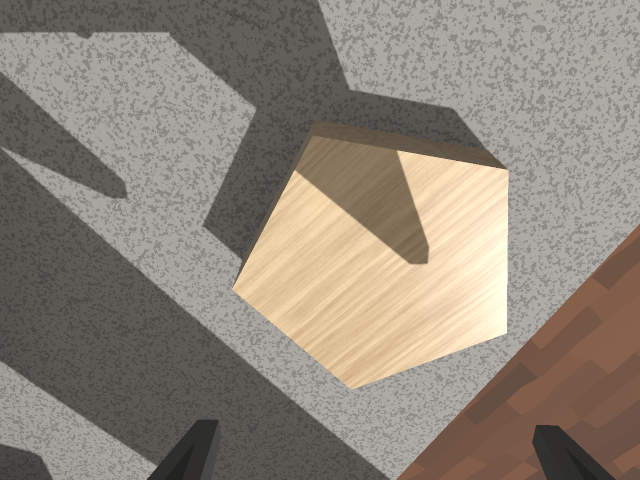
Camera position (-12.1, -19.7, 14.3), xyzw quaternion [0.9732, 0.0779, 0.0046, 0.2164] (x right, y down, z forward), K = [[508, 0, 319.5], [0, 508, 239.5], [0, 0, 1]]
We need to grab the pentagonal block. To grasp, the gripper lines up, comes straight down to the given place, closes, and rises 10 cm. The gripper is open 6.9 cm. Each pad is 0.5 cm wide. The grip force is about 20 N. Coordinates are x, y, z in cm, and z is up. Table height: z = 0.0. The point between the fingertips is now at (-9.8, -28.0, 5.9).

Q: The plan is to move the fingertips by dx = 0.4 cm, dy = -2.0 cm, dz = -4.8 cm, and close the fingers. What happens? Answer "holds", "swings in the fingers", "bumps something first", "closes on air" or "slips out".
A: slips out

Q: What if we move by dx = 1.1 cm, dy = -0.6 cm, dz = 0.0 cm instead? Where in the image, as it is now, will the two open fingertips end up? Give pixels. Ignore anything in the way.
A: (265, 455) and (571, 461)

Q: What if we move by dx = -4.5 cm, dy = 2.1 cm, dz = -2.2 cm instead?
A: (57, 268) and (344, 271)
